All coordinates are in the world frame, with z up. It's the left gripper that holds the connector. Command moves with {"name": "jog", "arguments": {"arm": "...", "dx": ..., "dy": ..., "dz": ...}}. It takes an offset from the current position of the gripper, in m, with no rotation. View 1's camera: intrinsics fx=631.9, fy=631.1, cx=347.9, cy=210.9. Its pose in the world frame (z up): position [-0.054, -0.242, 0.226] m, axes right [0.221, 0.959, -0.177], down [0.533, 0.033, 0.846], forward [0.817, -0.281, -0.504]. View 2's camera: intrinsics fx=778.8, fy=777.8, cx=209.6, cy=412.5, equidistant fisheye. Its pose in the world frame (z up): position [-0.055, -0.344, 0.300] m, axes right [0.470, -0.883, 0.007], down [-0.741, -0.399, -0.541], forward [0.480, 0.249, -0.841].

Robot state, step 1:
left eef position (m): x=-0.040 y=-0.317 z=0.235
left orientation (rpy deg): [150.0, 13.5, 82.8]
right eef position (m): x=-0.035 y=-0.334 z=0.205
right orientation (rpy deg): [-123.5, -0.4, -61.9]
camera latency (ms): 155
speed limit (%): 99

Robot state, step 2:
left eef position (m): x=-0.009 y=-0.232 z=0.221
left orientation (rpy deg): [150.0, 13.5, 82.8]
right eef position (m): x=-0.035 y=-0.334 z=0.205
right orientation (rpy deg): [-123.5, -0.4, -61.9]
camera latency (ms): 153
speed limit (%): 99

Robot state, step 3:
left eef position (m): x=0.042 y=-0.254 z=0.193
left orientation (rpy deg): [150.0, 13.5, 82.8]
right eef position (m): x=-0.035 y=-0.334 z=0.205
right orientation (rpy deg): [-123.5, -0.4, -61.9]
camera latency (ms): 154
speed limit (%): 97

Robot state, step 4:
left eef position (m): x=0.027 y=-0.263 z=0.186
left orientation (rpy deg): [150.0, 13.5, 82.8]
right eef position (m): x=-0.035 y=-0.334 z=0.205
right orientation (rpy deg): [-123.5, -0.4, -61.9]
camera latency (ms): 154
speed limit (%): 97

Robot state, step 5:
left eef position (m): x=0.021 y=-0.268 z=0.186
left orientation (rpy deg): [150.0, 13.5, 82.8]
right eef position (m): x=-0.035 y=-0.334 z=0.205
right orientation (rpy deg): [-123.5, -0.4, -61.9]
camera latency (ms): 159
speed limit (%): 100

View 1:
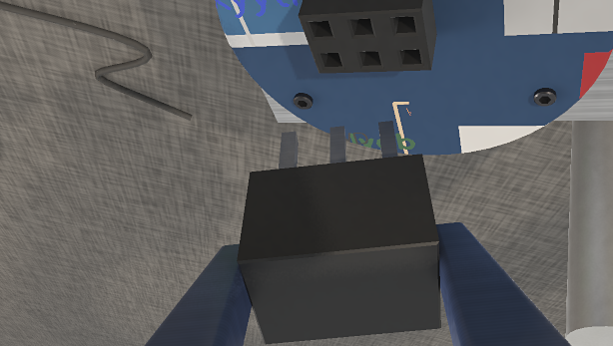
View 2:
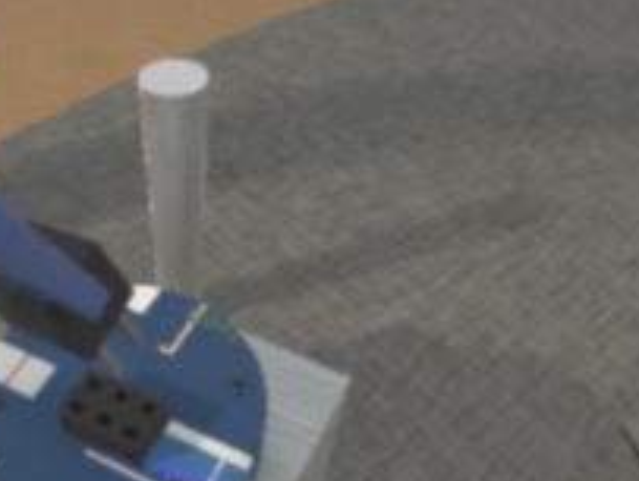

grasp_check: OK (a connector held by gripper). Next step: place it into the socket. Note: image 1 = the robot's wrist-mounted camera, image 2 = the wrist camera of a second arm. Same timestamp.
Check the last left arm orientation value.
[150.0, 13.5, 82.8]
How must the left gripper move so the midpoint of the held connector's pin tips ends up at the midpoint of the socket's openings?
{"name": "jog", "arguments": {"arm": "left", "dx": 0.000, "dy": 0.000, "dz": -0.026}}
